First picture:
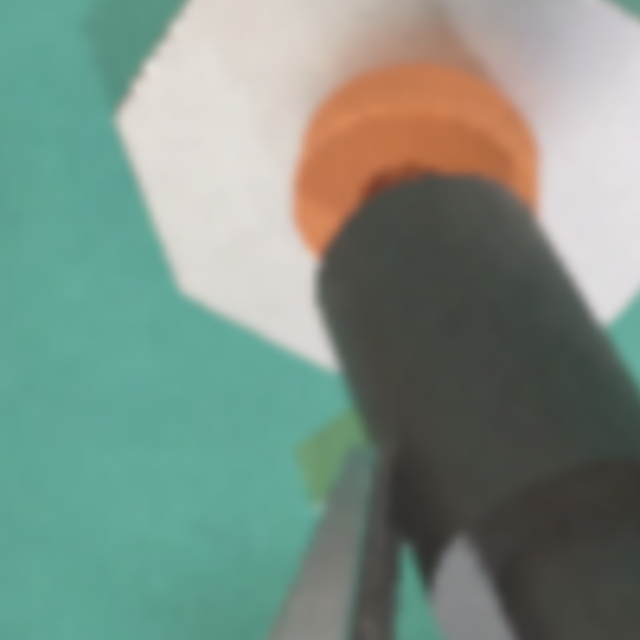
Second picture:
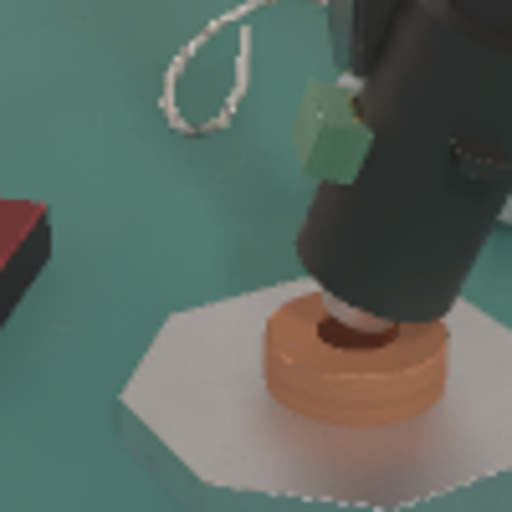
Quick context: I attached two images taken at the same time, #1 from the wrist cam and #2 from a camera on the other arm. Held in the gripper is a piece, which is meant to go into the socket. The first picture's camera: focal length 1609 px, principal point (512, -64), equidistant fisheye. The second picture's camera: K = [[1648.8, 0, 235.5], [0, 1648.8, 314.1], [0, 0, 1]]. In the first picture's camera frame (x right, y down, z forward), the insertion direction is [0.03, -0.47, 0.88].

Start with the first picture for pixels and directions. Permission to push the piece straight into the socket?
Not yet. Swing the piece's rear end 20° left and 5° farther from the camera, pivoting on its tip. Then push it straight in.
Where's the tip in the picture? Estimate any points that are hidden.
(411, 232)
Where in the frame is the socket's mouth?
(414, 212)
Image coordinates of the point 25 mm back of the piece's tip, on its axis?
(487, 388)
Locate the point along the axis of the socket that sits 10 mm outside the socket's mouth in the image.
(406, 273)
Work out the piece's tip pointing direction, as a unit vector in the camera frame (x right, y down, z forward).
[-0.32, -0.41, 0.85]
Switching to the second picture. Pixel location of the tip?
(357, 307)
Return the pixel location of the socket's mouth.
(356, 329)
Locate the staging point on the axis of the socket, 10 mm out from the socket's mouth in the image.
(359, 266)
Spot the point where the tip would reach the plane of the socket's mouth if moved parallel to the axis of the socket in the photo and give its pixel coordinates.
(356, 329)
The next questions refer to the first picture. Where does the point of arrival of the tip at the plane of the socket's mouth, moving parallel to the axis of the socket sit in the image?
(414, 212)
